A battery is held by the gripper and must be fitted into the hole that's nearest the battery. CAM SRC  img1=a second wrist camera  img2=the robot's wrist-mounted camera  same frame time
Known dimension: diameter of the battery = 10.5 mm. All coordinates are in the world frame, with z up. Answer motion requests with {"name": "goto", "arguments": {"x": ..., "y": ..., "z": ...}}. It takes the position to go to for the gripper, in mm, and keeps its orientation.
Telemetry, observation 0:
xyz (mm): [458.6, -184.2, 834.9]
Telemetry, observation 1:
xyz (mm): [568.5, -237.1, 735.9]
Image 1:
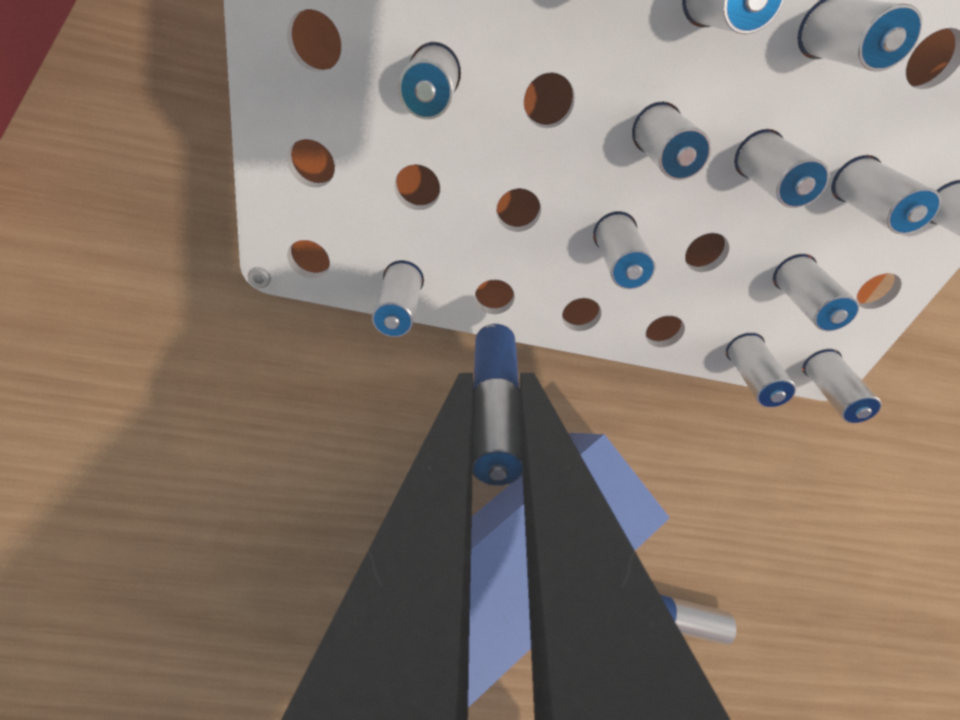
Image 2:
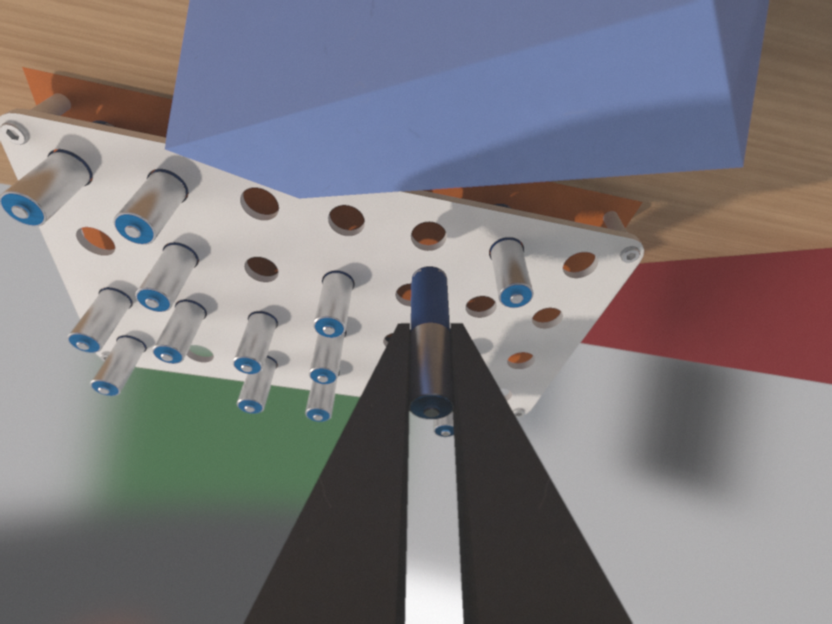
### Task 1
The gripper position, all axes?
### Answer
[568.5, -237.1, 735.9]
